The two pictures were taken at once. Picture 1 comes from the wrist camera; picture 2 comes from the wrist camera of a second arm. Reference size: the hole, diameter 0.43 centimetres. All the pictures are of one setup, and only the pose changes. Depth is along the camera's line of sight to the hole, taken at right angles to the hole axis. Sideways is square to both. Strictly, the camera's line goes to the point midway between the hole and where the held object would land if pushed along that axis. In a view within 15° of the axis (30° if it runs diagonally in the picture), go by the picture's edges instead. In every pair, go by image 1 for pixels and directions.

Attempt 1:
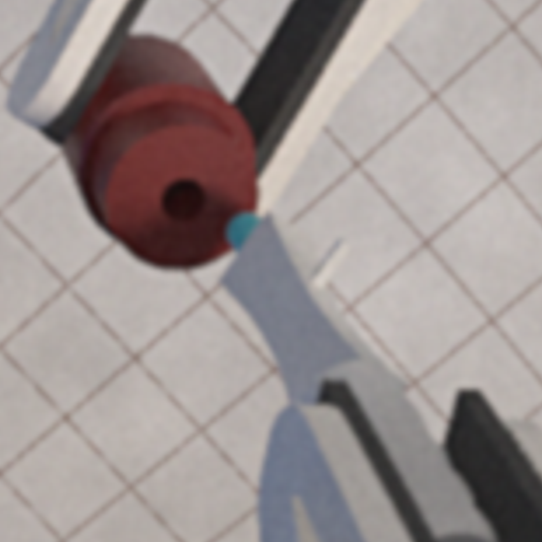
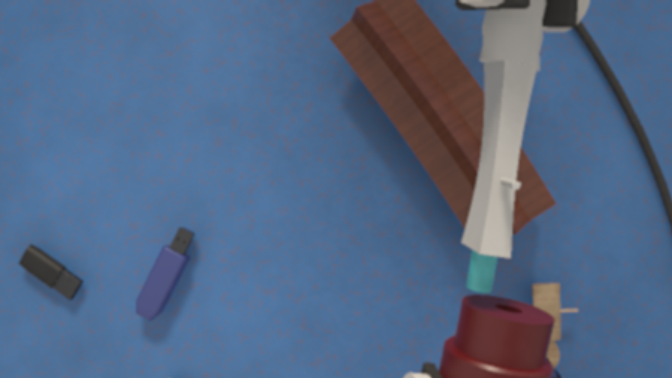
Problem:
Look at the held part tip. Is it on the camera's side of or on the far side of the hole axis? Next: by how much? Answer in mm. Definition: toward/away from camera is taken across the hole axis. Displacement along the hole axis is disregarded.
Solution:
Far side, 4.8 mm
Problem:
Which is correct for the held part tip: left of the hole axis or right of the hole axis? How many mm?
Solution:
Right, 3.7 mm

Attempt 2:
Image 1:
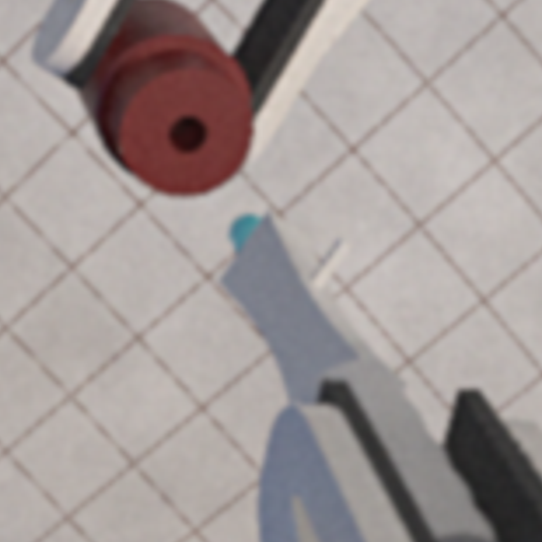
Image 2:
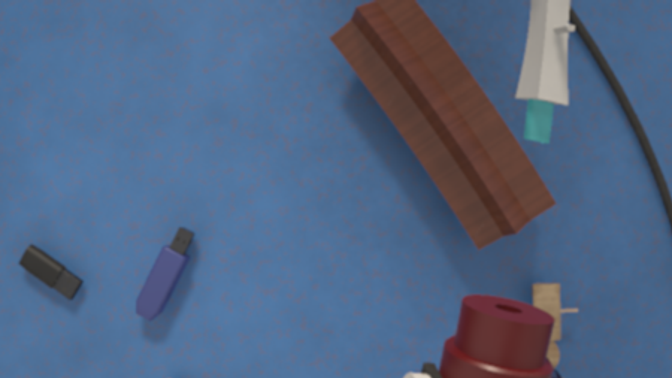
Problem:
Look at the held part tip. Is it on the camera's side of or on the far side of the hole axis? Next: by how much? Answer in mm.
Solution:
0.0 mm
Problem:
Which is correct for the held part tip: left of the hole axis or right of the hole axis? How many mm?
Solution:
0.0 mm
